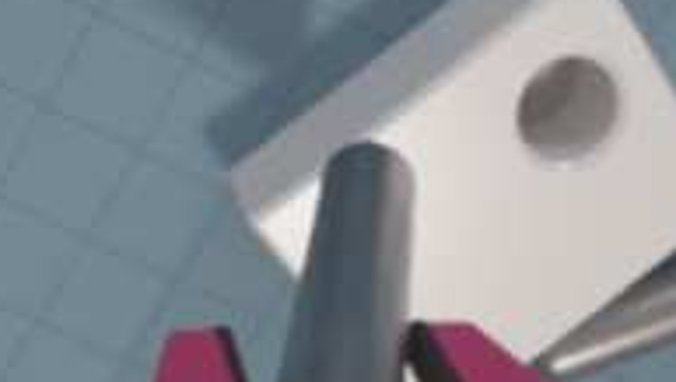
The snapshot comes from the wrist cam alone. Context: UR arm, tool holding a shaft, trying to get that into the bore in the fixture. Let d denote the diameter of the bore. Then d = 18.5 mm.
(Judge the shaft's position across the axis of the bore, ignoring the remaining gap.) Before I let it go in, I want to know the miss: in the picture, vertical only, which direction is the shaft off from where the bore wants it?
Down

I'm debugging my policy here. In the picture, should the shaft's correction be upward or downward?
Upward

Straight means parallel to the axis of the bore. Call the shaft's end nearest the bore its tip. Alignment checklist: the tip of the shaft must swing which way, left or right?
left

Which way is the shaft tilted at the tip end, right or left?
Right

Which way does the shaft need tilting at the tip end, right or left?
Left

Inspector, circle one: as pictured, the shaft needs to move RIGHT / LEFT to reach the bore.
Right
